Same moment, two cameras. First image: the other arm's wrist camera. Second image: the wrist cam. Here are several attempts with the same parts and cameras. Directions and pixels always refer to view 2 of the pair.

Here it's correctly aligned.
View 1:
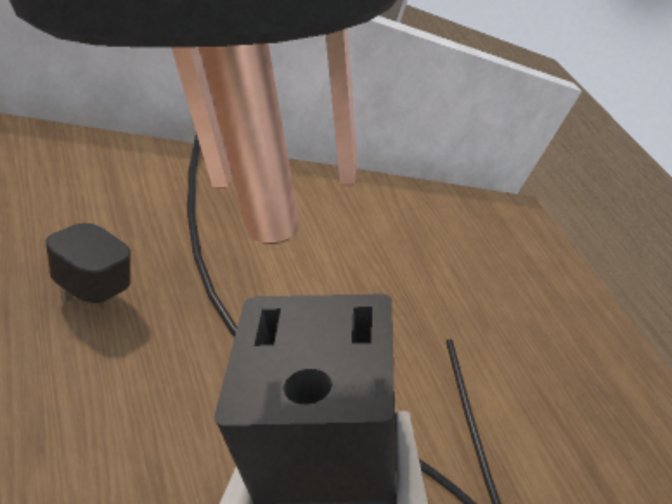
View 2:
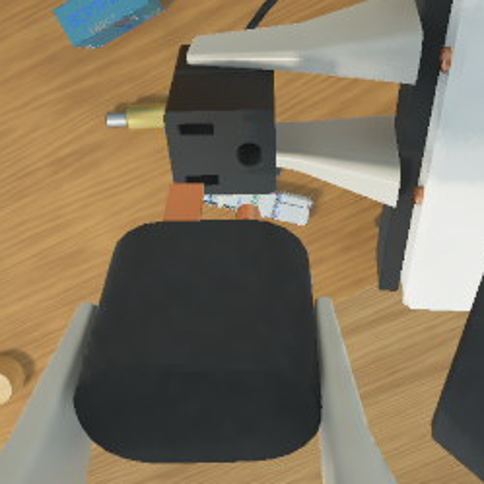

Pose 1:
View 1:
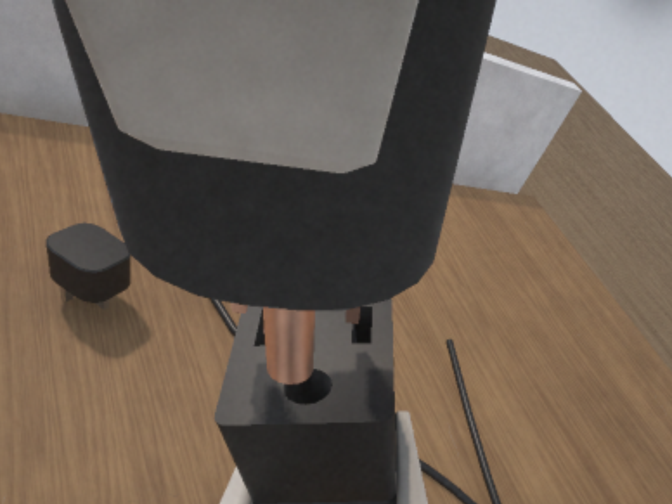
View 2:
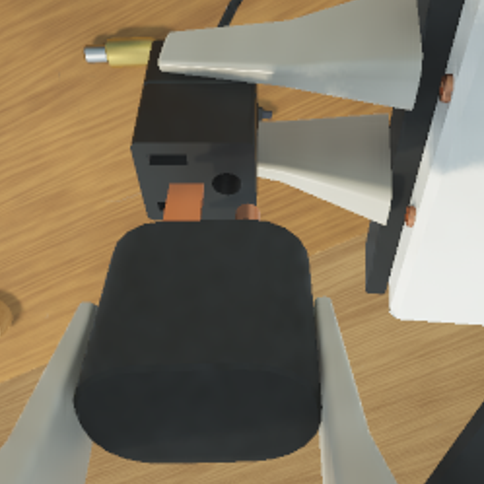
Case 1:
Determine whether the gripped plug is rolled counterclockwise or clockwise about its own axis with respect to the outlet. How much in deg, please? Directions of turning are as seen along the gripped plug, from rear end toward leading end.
1 degree counterclockwise
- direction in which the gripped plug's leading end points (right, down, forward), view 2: [-0.02, -0.71, 0.70]

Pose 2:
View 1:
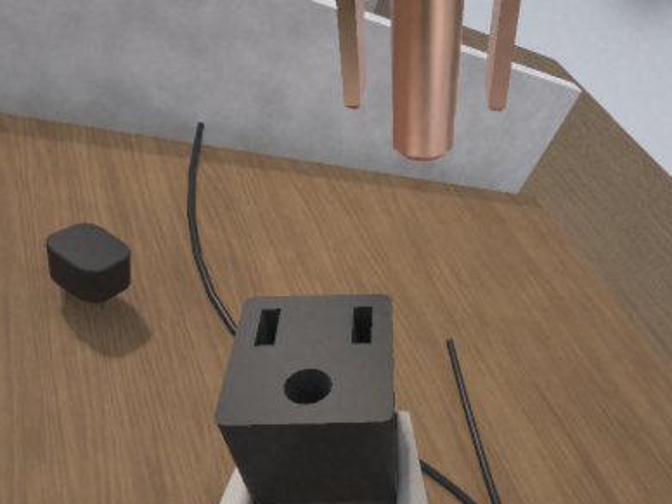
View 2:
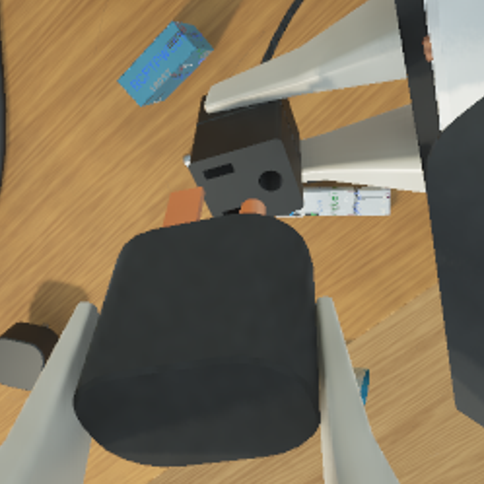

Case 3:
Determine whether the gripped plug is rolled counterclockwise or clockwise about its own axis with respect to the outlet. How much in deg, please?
4 degrees clockwise

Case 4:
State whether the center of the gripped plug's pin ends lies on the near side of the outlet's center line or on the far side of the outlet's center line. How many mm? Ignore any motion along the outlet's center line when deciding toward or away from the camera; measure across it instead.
12.8 mm to the near side
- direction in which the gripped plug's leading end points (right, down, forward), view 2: [0.01, -0.71, 0.70]

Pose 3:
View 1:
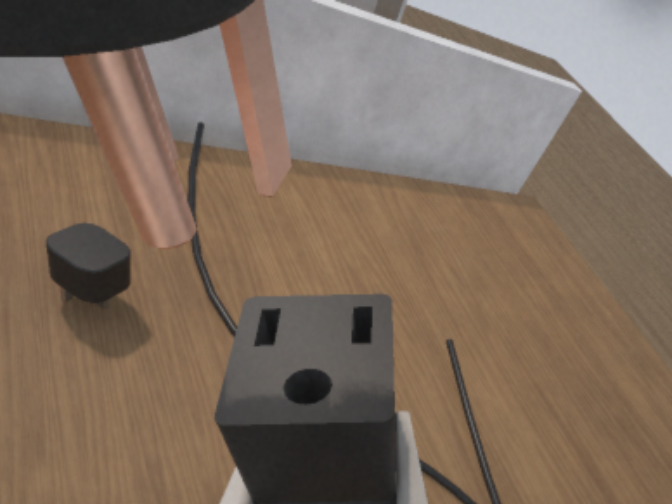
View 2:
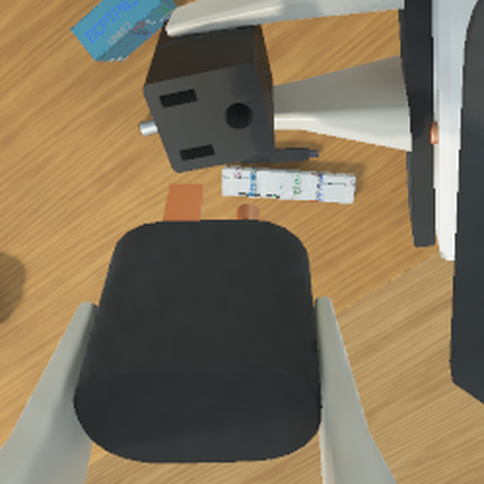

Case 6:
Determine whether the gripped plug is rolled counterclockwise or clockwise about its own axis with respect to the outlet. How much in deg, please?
11 degrees clockwise

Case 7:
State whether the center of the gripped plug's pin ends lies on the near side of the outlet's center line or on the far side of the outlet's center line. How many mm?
7.7 mm to the far side
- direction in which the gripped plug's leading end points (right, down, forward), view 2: [-0.02, -0.71, 0.70]

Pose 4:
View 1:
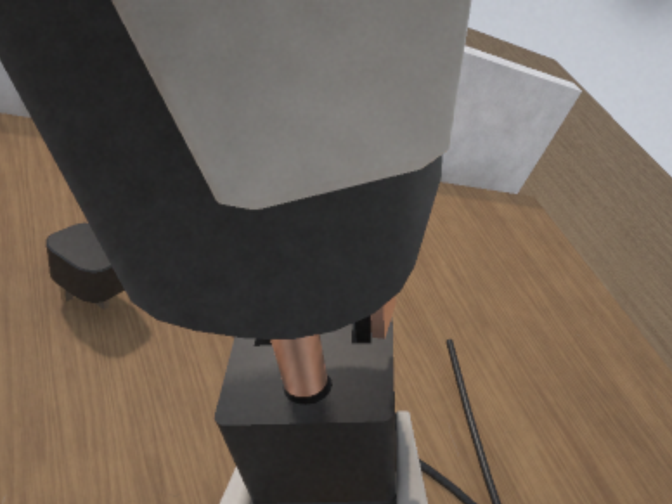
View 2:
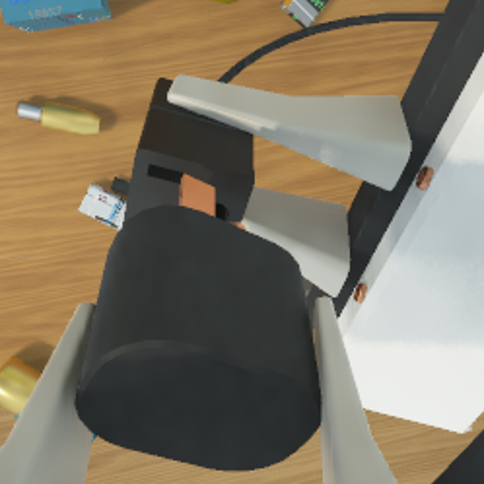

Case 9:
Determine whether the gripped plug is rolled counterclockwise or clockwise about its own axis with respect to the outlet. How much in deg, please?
13 degrees clockwise

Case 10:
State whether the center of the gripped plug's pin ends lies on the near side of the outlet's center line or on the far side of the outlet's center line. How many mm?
1.6 mm to the near side
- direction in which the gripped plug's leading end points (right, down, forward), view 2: [-0.08, -0.68, 0.73]

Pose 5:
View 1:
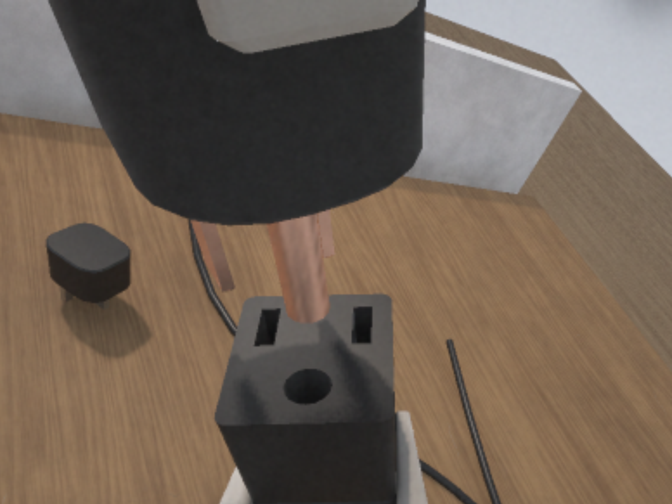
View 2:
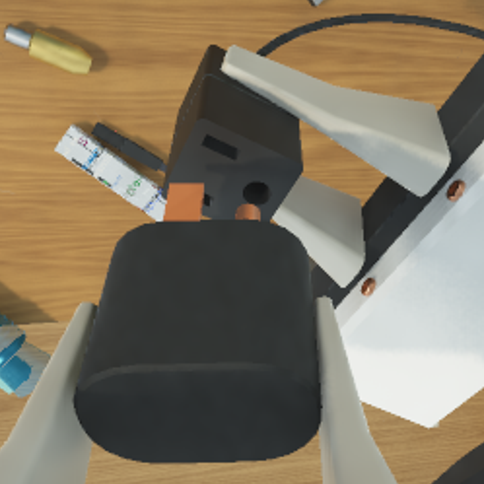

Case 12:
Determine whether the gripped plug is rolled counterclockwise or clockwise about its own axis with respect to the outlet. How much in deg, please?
29 degrees counterclockwise

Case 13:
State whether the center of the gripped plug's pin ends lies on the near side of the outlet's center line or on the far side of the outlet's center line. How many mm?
0.9 mm to the far side
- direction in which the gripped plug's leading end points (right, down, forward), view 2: [-0.02, -0.71, 0.70]
